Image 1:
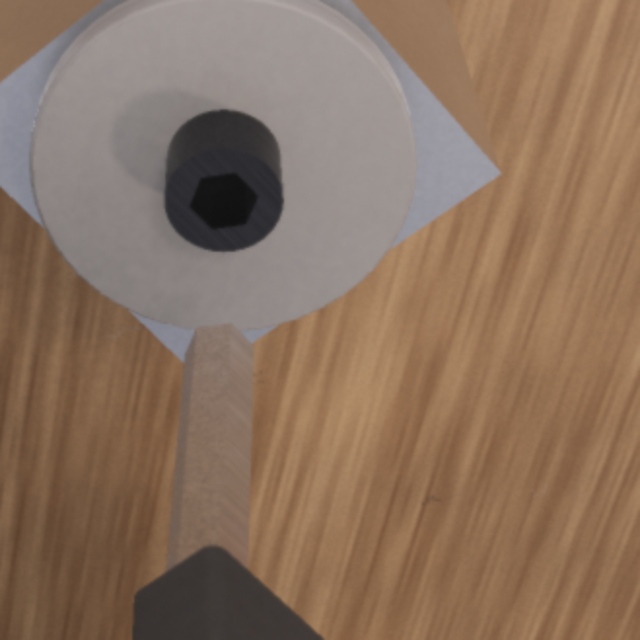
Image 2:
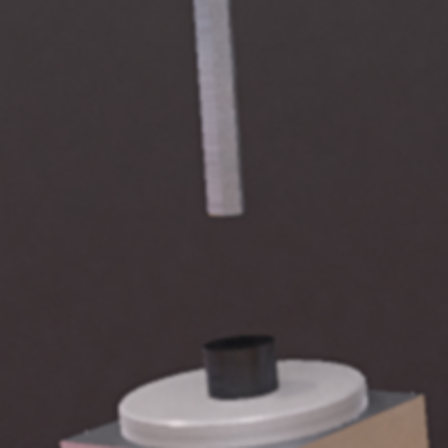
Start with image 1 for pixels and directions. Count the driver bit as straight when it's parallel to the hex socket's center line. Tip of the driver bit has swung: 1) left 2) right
2

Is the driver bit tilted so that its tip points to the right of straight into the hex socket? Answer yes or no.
yes

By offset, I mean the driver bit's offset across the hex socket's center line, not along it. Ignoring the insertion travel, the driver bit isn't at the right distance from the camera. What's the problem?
It's too far from the camera.
